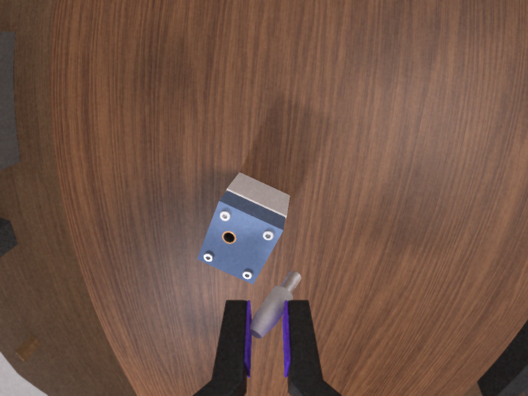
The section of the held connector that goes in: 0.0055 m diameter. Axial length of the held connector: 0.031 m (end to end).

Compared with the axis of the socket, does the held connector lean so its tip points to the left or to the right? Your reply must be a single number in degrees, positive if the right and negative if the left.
20
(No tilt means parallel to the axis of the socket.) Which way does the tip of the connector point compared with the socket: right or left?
Right
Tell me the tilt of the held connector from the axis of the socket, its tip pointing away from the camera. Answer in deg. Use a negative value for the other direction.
-18
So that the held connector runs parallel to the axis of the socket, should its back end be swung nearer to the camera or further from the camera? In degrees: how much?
nearer, 18°
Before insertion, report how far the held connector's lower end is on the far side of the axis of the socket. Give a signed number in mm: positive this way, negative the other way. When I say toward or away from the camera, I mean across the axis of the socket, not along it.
-9
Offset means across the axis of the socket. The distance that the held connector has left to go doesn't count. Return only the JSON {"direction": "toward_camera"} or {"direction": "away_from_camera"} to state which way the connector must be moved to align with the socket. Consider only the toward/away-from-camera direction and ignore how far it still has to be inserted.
{"direction": "away_from_camera"}
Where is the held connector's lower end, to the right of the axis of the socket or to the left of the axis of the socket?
right
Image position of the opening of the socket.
(229, 237)
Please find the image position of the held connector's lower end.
(296, 274)
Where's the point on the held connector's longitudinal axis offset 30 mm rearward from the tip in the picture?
(256, 331)
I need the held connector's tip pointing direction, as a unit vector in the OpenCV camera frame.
[0.51, -0.51, 0.69]
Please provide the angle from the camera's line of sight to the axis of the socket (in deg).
34°
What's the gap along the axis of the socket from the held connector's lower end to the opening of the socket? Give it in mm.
26 mm
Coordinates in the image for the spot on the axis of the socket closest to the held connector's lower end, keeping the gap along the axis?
(213, 268)
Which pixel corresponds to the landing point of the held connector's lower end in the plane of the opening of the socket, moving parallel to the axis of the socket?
(298, 241)
